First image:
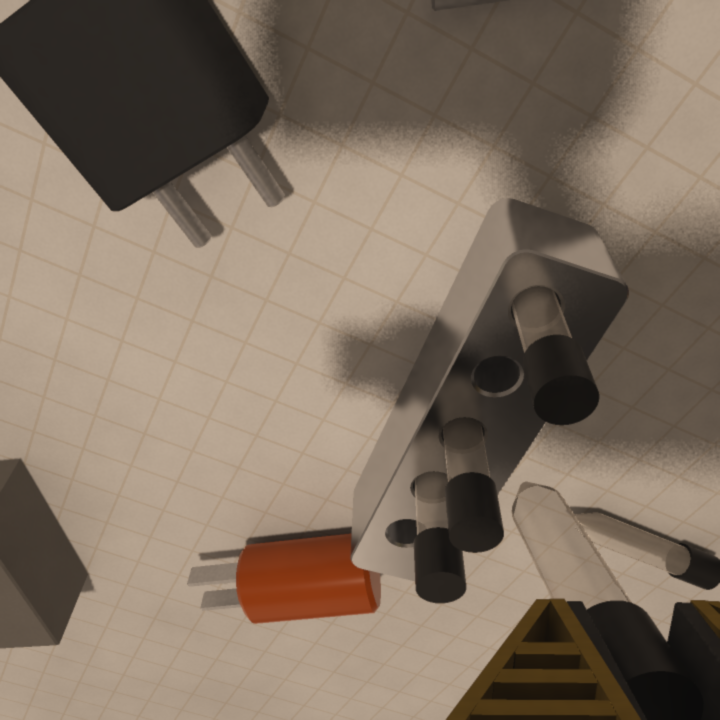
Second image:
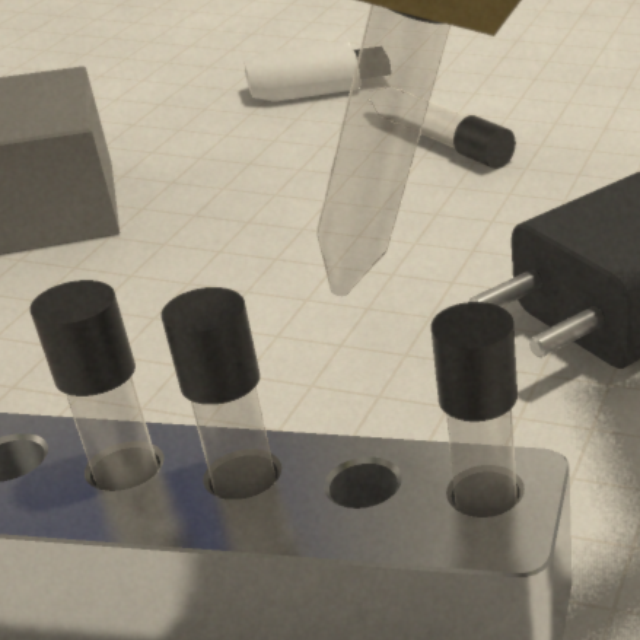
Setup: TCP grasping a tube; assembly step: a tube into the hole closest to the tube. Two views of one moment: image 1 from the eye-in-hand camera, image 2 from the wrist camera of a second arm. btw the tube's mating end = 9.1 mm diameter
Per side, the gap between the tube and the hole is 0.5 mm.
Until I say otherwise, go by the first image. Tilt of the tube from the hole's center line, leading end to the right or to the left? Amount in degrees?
9° left

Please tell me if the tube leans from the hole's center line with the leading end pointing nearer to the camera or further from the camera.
further

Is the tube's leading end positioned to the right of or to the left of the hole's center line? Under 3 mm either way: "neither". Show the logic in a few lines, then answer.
Leading end at [525, 487], hole at [497, 376]
Gap along the axis ≈ 33.7 mm
Pushed straight in, it lands at [500, 373]
Its miss has a component of 4.2 px to the right
Scale that way ≈ 4.68 px/mm
Offset = 4.2 / 4.68 = 0.9 mm
=> neither

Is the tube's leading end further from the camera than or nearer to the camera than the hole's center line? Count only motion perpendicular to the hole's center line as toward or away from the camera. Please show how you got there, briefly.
The first image: leading end at [525, 487], hole at [497, 376]
The second image: leading end at [339, 291], hole at [363, 482]
Let g be the gap along the axis, d the offset away from the first image's camera, and s the offset to the right in the first image
s ≈ 0.9 mm
In the first image it looks 20.3 mm out along the axis: 0.62 g + 0.79 d = 20.3
In the second image it looks 25.1 mm out along the axis: 0.76 g - 0.16 d - 0.63 s = 25.1
Solving: g = 33.6 mm, d = -0.7 mm
=> nearer
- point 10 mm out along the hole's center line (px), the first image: [503, 406]
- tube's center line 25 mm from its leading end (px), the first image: [570, 567]
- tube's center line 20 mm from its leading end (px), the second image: [373, 158]
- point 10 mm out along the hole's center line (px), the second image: [354, 429]
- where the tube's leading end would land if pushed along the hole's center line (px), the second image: [369, 484]
